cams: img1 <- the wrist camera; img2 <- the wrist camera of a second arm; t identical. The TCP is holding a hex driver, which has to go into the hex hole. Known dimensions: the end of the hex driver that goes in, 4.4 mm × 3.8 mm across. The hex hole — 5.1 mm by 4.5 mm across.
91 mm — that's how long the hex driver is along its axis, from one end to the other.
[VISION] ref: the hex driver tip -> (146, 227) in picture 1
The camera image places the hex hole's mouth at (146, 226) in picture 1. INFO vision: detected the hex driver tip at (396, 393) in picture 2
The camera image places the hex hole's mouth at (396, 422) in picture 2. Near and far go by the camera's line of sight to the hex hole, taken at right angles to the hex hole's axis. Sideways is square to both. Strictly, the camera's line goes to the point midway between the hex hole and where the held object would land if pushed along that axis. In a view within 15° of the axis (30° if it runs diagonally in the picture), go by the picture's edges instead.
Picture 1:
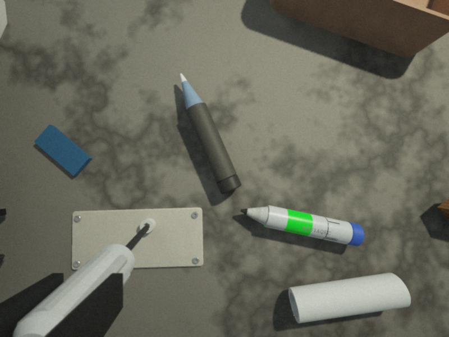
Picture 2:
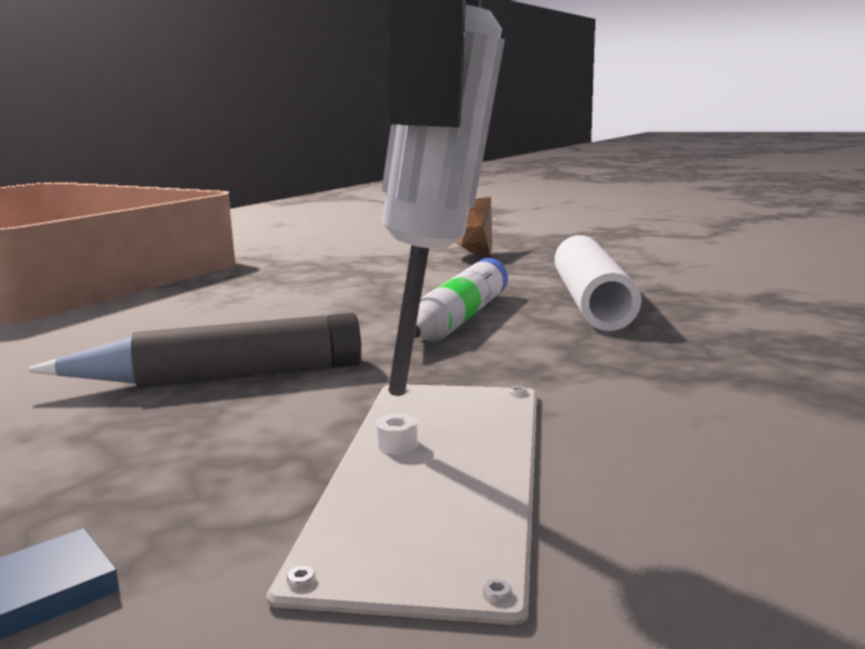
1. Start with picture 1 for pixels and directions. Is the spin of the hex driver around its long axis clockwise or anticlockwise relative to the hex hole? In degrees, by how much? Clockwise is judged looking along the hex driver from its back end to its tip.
Hard to tell from this view: somewhere between 16.0 deg clockwise and 14.0 deg anticlockwise. A closer look or another angle would help.

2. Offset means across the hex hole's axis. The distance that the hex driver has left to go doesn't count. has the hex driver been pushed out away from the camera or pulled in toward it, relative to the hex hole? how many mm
pulled in toward the camera, 2.4 mm

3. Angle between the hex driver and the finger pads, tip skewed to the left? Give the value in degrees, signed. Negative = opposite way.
0.0

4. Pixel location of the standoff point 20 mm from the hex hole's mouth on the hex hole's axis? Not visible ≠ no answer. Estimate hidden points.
(135, 232)

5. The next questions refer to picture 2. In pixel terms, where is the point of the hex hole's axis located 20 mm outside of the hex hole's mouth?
(393, 345)

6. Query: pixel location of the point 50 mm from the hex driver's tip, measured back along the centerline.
(428, 196)

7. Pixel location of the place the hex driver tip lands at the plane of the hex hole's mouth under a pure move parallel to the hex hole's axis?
(397, 417)

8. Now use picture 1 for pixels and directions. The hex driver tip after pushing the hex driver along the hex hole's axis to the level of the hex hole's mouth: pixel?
(149, 225)

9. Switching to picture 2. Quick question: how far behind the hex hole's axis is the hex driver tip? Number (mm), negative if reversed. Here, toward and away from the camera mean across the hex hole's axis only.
2.6
